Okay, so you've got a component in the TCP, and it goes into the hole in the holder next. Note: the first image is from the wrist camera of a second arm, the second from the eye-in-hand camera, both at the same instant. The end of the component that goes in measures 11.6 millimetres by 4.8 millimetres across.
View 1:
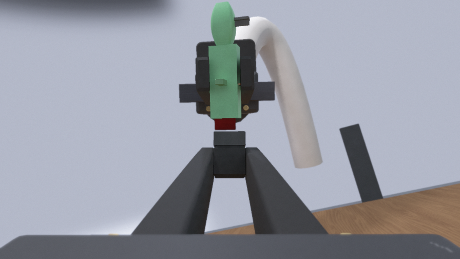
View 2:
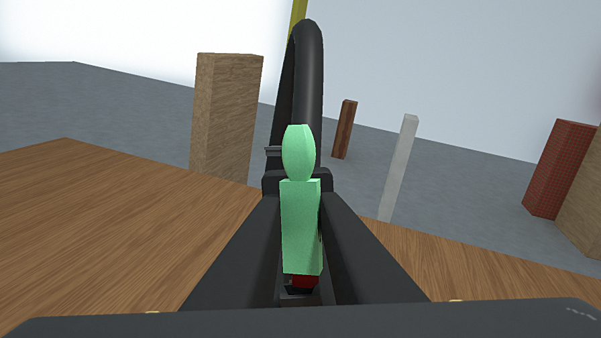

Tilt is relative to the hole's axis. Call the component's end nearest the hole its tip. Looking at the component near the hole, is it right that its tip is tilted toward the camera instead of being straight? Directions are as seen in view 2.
Yes
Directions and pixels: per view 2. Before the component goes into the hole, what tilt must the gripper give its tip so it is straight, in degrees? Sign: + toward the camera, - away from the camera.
-15°
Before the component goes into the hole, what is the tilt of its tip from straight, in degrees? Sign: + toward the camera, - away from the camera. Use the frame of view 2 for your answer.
+15°
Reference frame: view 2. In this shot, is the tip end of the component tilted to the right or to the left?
It's tilted to the left.
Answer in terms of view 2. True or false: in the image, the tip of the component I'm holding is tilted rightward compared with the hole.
False
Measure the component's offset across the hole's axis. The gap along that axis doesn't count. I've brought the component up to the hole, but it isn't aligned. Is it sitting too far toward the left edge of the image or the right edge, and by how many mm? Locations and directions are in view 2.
The right edge, 2 mm
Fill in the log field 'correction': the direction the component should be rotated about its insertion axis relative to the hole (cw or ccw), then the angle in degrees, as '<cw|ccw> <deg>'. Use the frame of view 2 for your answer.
ccw 15
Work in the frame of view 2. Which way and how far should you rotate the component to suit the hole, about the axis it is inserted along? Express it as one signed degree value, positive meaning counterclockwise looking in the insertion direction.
+15°
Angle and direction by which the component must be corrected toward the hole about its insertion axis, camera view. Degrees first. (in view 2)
15° counterclockwise
